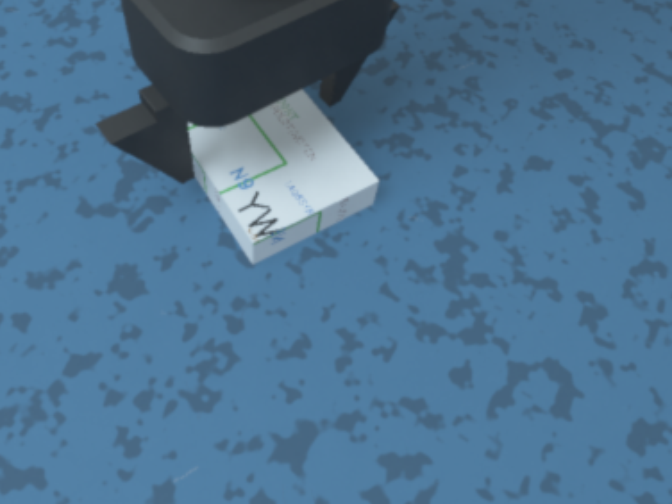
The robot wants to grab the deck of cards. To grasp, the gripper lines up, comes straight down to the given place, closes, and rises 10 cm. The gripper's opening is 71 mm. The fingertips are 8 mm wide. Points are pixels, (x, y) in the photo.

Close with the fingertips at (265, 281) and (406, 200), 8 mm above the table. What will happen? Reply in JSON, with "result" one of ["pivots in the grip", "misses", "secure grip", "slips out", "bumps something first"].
{"result": "misses"}
